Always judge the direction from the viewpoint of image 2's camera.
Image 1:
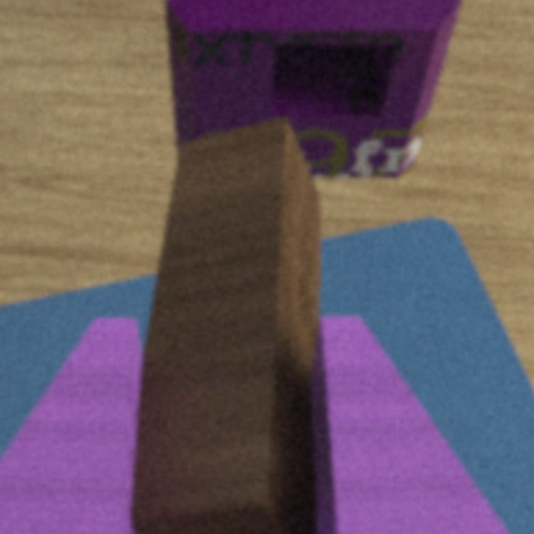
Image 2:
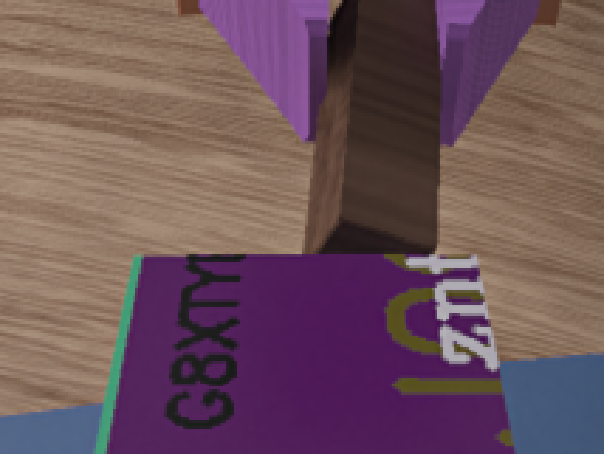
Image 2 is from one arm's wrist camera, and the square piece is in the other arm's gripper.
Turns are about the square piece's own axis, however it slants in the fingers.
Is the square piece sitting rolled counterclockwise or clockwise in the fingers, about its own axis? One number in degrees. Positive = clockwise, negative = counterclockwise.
+21
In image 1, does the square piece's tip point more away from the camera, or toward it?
away
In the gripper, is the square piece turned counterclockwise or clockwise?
clockwise
